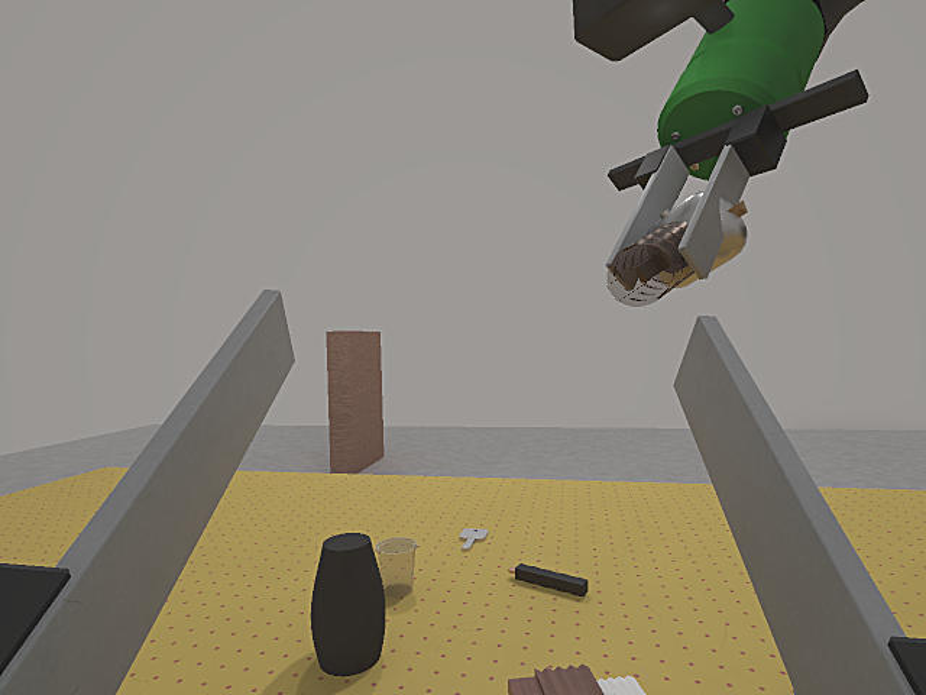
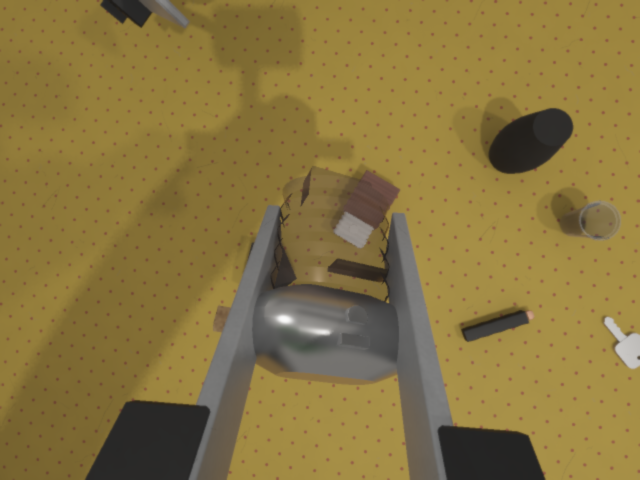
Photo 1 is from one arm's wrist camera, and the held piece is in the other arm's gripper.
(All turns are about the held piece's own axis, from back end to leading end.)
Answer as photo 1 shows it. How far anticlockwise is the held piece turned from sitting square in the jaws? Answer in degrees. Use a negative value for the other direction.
21

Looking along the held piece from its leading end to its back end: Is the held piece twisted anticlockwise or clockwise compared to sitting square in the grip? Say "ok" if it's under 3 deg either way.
anticlockwise

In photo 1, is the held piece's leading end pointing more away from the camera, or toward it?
toward

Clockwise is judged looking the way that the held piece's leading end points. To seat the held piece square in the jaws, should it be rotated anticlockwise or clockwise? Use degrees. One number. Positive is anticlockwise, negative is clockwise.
21

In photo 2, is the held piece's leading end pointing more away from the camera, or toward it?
away
